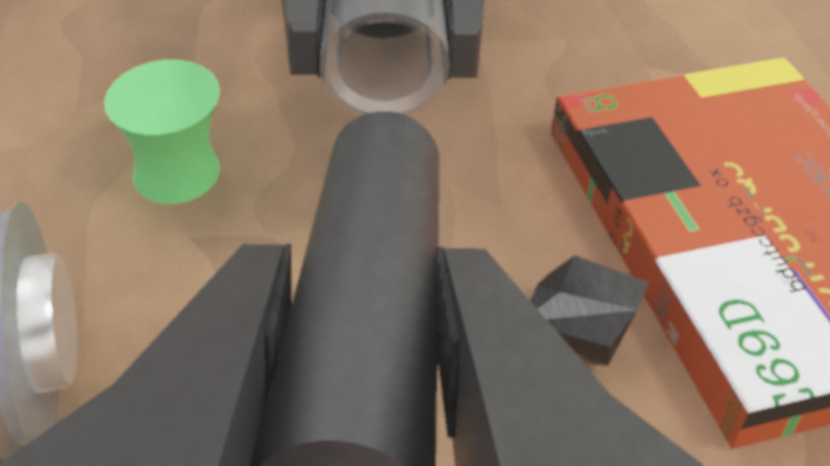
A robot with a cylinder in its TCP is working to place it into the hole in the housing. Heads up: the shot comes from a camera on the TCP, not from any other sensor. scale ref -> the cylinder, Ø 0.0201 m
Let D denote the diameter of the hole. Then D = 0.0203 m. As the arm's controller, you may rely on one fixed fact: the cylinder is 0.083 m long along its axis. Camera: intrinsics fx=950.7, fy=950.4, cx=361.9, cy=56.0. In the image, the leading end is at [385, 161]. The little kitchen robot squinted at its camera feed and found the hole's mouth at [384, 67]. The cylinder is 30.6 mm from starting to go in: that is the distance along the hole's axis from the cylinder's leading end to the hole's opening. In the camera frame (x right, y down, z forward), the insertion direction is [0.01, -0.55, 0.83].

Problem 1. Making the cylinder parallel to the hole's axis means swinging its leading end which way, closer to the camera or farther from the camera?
Closer
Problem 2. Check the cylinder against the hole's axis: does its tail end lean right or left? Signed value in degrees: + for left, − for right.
3.6
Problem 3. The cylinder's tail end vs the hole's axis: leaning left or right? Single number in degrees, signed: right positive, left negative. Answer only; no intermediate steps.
-3.6
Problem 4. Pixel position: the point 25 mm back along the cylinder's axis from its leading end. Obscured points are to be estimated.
[375, 230]
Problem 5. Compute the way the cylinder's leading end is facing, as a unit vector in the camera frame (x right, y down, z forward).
[0.08, -0.34, 0.94]
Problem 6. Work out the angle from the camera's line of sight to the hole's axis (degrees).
34.1
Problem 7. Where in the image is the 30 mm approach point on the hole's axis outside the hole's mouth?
[385, 158]
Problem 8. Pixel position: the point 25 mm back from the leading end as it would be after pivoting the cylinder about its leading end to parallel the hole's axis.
[386, 260]
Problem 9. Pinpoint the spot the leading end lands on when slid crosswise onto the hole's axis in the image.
[385, 161]
